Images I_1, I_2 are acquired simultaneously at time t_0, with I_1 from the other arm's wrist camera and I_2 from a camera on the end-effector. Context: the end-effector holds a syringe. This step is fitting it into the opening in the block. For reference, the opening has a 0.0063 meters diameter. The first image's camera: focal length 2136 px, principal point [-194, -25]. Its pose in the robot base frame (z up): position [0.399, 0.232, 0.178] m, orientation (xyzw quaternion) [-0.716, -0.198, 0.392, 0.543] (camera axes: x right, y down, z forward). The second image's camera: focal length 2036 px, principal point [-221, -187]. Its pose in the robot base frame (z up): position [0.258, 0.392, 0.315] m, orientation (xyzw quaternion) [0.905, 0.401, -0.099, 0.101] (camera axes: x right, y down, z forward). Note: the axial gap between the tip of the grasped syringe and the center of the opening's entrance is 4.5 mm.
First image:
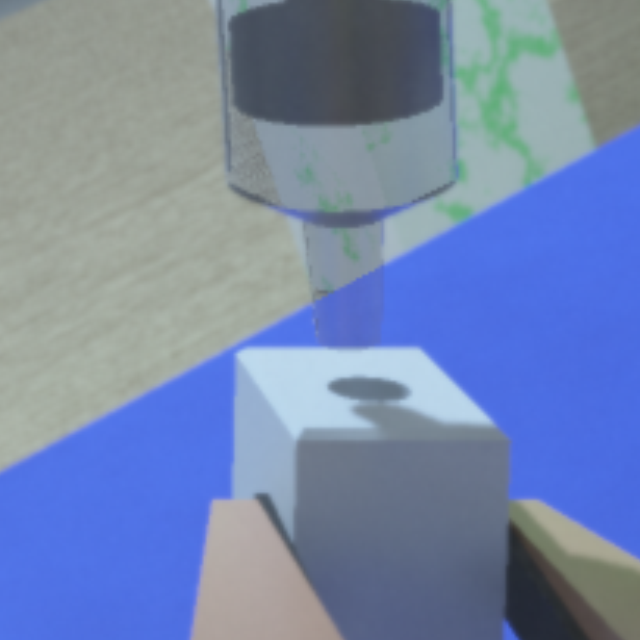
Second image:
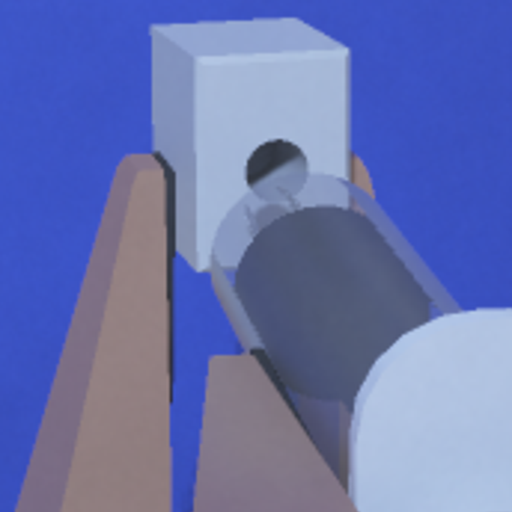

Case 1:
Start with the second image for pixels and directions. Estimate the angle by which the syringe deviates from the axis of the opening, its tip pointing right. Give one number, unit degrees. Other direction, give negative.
5.3
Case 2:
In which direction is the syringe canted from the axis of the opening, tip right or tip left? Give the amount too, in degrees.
right, 5.3°
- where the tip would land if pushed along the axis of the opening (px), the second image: [254, 195]
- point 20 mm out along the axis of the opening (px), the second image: [353, 233]
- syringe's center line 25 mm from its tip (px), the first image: [332, 12]
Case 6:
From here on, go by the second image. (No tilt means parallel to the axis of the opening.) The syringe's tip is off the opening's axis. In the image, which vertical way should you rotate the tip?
Down
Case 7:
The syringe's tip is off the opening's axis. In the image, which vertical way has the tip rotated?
Up
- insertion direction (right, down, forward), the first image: [0.00, 0.99, 0.11]
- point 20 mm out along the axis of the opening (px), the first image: [377, 128]
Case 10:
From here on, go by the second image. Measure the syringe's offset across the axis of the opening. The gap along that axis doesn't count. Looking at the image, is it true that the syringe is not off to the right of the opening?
Yes
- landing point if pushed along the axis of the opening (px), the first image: [347, 398]
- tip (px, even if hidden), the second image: [269, 208]
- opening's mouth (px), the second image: [276, 171]
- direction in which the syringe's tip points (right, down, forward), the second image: [0.00, -0.18, 0.98]
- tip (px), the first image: [348, 339]
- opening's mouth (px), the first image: [369, 389]
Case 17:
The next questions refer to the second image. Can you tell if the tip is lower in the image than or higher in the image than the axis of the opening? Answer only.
lower
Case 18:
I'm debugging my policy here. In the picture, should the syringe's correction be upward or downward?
Upward
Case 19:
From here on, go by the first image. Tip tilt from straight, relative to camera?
5.6° away from the camera.
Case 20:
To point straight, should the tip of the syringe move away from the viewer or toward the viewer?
toward
